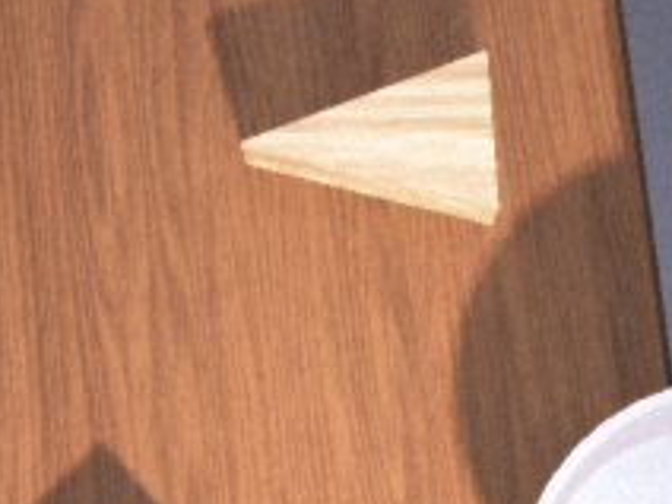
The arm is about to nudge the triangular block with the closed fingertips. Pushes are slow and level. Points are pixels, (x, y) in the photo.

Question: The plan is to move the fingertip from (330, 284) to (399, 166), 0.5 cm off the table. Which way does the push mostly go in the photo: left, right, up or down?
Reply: up

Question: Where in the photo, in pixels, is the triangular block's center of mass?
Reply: (407, 143)

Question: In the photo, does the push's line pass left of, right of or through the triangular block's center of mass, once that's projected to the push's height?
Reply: Through it

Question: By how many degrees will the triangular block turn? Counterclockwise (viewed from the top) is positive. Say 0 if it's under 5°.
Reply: 0
